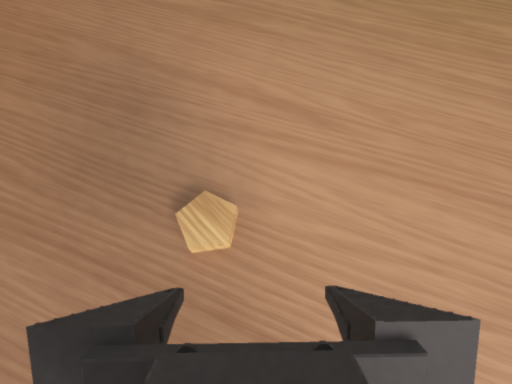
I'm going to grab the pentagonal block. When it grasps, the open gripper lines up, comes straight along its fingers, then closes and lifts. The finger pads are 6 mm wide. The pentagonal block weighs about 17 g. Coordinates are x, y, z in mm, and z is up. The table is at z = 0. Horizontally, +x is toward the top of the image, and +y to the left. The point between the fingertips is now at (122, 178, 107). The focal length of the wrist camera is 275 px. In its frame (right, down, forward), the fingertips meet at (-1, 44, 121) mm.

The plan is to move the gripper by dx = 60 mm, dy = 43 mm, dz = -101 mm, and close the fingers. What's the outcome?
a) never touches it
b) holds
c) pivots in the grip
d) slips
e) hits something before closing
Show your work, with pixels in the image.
Open fingertips: (170, 235) and (241, 235)
Their height above the table: 6 mm
Way in: clear.
The fingers overlap it by 13 mm from their tips.
Width at the pads: 41 mm
Once gripped, the pads press on it about 20° from head-on.
Weight: about 17 g
Center of mass: (208, 222)
The pads can hold that.
Answer: b

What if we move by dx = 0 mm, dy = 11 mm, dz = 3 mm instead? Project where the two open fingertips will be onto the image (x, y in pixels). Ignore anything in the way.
(156, 292) and (300, 290)

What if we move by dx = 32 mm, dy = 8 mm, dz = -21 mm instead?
(184, 239) and (294, 237)
